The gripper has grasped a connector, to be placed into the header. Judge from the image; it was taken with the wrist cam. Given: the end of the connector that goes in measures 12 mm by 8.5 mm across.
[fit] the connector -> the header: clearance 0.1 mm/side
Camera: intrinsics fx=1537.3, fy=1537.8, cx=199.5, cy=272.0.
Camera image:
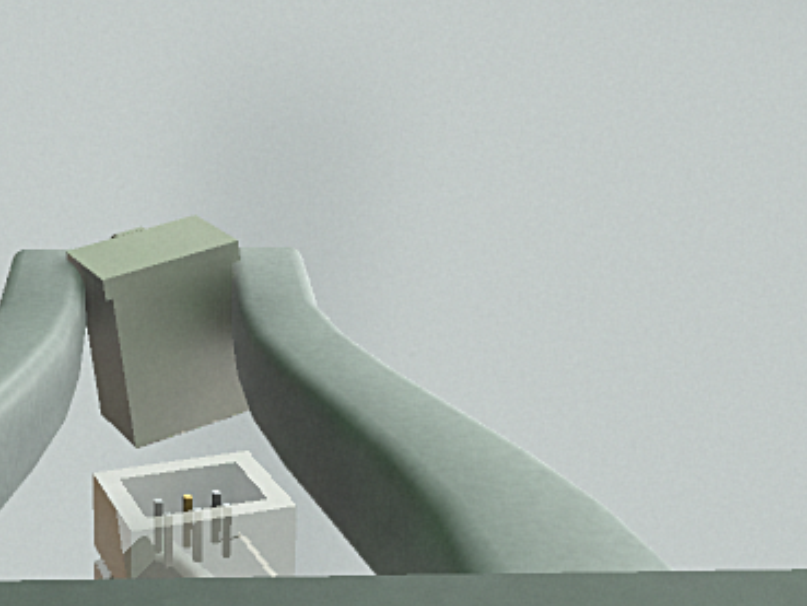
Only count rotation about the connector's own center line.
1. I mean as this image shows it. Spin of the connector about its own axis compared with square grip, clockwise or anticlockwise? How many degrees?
anticlockwise, 24°

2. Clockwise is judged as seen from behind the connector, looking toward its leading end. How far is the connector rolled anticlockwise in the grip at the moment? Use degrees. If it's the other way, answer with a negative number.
+24

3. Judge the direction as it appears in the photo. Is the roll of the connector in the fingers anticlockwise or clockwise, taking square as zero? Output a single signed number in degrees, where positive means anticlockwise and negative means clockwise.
+24

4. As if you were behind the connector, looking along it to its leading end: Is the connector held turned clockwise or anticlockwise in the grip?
anticlockwise
